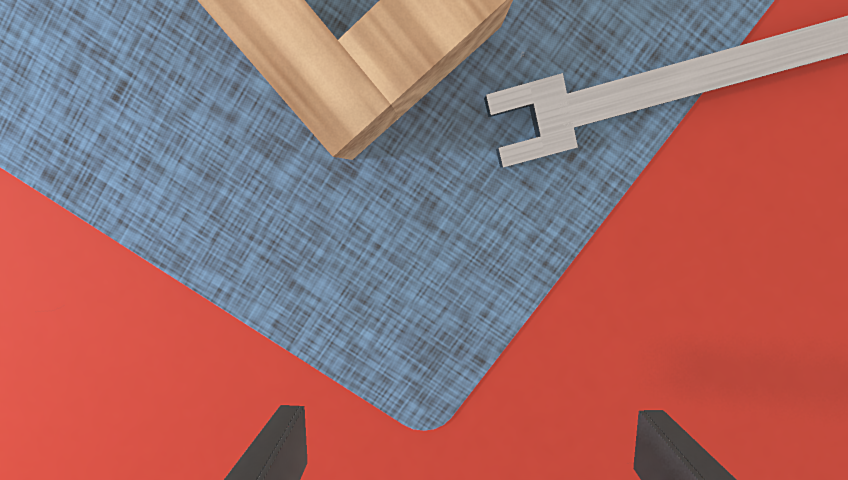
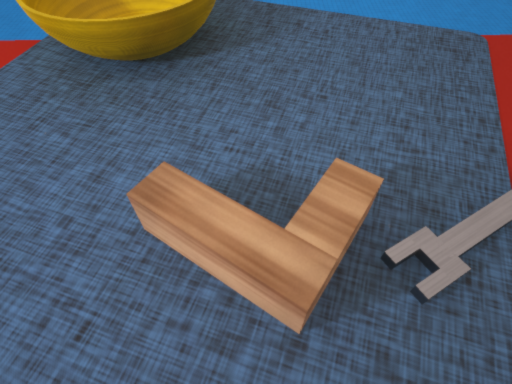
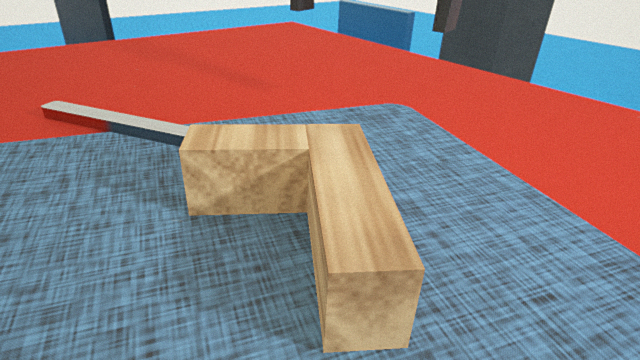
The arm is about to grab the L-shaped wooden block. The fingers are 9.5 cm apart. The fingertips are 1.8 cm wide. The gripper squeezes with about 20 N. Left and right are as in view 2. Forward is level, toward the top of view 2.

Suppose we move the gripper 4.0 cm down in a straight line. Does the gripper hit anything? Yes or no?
No
